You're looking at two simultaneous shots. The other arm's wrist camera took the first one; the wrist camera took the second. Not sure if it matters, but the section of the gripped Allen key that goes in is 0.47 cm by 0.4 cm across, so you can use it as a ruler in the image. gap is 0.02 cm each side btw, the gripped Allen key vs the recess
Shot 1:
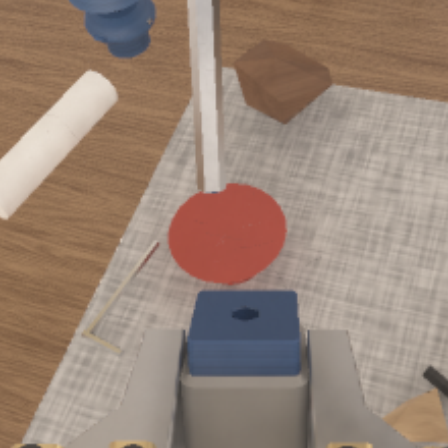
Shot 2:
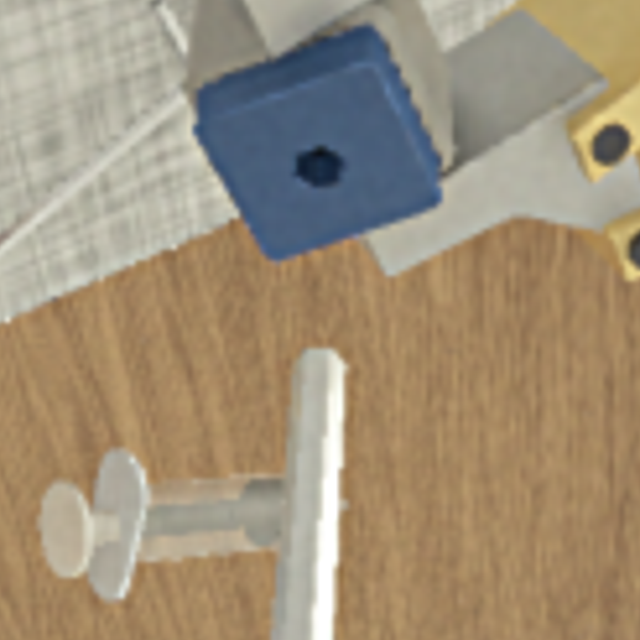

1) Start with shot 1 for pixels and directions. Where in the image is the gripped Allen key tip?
[211, 190]

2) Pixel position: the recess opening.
[245, 313]

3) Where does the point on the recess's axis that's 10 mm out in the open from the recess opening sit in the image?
[244, 260]

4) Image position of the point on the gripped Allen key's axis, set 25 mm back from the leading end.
[204, 25]

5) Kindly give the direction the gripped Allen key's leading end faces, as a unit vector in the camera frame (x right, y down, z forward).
[0.01, 0.92, 0.38]

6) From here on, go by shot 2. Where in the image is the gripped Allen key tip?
[319, 362]

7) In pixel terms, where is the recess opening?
[319, 169]

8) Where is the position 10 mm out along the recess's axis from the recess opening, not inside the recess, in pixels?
[317, 234]

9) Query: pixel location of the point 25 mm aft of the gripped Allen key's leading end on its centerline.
[304, 577]

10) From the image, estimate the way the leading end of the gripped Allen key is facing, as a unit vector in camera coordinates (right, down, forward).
[0.05, -0.75, 0.66]

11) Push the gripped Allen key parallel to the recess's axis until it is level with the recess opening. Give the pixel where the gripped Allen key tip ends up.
[322, 214]

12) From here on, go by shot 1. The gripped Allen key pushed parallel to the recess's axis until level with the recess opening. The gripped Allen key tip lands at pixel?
[216, 308]

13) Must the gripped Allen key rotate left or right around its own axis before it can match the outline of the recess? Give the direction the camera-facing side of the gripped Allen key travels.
right

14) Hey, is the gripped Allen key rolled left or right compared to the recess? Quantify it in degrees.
left, 23 degrees

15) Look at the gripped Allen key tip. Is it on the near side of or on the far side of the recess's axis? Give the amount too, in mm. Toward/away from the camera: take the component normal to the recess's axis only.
far side, 2 mm

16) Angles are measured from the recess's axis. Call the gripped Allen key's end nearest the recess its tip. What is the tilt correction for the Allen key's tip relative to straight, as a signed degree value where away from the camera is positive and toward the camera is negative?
+2°

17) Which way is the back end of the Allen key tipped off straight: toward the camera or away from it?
The back end is tipped away from the camera.
